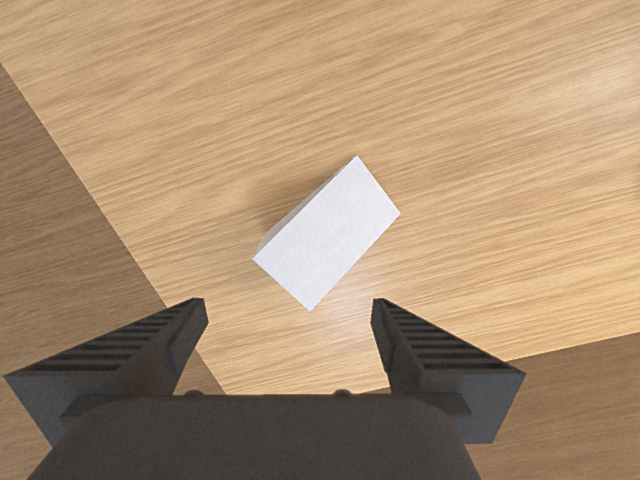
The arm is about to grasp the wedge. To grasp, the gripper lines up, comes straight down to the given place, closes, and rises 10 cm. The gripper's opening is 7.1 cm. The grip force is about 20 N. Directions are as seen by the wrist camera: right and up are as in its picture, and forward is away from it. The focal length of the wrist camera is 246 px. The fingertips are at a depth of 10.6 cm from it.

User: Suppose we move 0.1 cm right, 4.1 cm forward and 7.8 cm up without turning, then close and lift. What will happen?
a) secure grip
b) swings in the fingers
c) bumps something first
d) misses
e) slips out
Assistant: d

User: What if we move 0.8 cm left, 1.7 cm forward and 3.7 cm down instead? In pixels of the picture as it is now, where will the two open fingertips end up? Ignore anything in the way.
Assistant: (206, 375) and (348, 375)

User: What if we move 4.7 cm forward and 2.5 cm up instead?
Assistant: (241, 248) and (355, 249)

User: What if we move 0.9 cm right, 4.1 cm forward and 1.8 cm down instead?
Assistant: (253, 320) and (371, 320)

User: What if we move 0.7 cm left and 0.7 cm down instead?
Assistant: (190, 327) and (354, 327)
